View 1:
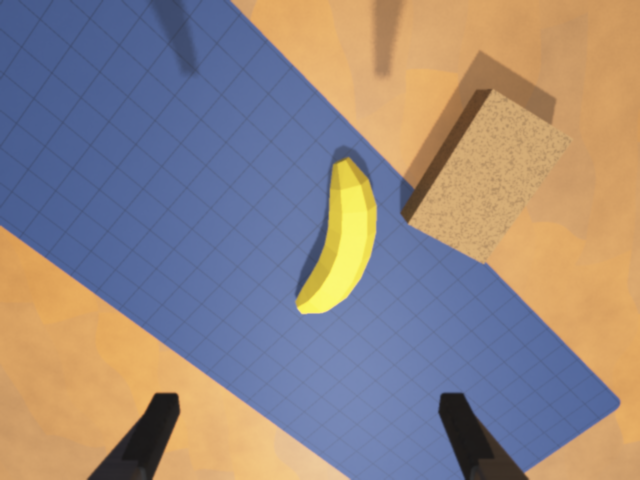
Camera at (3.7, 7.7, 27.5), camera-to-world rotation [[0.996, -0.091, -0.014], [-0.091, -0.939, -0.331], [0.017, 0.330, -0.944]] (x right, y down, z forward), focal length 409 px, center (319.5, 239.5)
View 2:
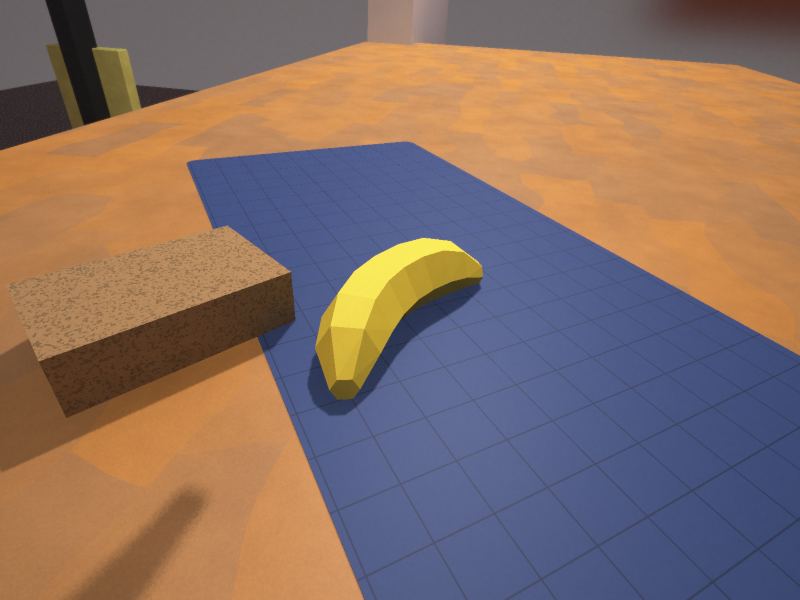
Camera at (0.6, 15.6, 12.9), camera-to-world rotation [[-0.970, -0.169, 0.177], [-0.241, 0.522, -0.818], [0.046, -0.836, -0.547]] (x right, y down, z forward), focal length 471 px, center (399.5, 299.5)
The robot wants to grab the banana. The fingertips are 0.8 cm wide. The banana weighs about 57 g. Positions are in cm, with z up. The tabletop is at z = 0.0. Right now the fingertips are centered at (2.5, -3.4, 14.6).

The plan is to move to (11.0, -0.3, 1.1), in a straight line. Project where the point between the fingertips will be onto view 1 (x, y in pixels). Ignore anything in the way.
(433, 211)

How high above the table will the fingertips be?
1.1 cm

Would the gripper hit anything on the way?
Yes.
